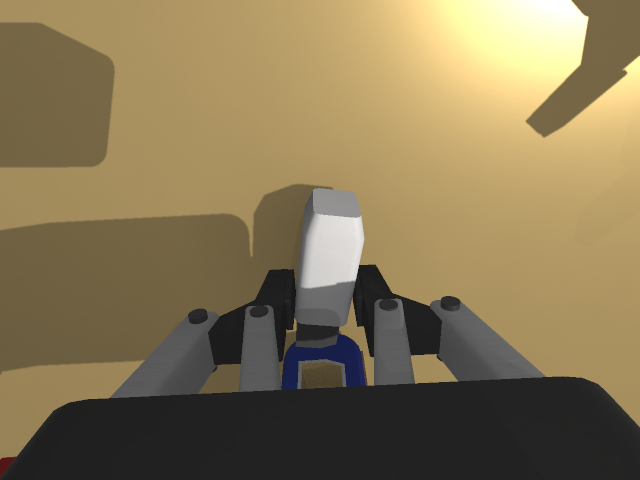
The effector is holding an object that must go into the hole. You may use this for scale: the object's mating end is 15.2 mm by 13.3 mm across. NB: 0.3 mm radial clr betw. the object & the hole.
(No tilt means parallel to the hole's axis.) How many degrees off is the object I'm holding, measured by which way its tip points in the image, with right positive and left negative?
-12°
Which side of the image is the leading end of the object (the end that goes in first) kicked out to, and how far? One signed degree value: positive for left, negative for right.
12°
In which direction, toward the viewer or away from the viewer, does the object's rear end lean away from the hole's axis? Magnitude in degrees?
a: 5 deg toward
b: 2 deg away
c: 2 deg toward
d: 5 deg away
c
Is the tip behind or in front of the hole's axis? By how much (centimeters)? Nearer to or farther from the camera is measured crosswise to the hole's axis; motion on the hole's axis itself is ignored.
behind, 0.95 cm
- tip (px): [315, 331]
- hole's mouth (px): [321, 380]
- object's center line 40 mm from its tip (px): [331, 230]
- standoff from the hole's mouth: 1.32 cm
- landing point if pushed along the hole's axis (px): [319, 358]
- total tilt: 12 deg
